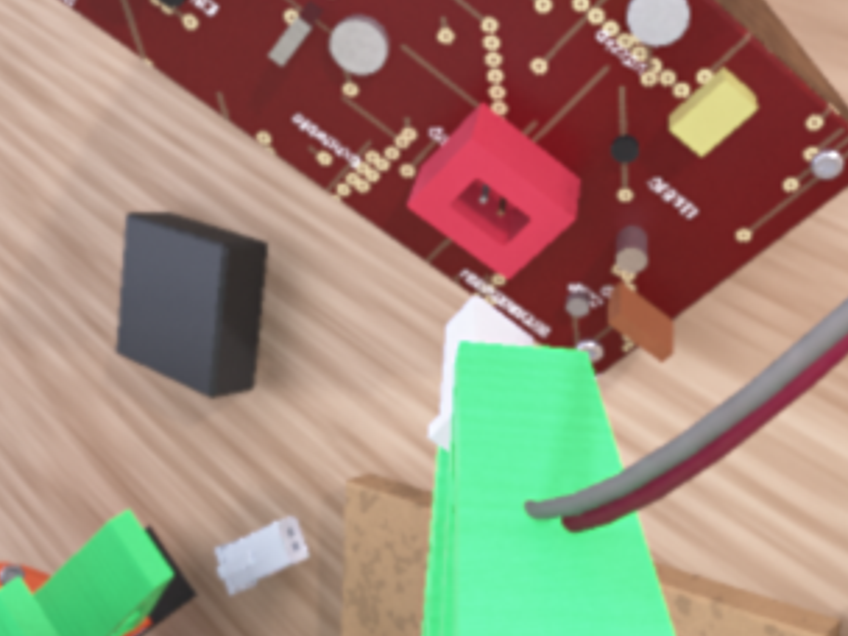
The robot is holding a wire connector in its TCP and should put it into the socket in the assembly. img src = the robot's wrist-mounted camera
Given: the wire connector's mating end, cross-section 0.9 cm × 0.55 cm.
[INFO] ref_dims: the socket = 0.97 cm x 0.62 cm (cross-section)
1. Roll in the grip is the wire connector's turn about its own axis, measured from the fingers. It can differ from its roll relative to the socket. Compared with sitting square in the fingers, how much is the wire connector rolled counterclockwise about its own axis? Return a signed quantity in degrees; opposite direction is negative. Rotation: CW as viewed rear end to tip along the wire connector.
-32

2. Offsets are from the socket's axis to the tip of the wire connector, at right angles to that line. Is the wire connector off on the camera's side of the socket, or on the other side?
the other side

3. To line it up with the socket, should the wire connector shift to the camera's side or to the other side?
the camera's side

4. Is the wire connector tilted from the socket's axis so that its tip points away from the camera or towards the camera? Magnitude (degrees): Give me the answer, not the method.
Away, 13°

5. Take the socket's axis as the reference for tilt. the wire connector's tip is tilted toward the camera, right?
no

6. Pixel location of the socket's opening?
(490,212)

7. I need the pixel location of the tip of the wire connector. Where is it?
(490,332)

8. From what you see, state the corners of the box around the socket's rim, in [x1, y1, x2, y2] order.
[447, 176, 533, 247]

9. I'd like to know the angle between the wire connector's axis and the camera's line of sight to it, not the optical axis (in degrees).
29°

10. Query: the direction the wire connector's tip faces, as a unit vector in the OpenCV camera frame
[-0.02, -0.41, 0.91]

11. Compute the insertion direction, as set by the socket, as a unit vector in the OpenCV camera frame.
[0.12, -0.58, 0.81]

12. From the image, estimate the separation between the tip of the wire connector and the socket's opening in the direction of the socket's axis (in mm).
21.5 mm

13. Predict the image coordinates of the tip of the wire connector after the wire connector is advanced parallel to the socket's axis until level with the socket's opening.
(511,228)

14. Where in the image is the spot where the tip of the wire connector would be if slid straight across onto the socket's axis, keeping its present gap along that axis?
(465,315)
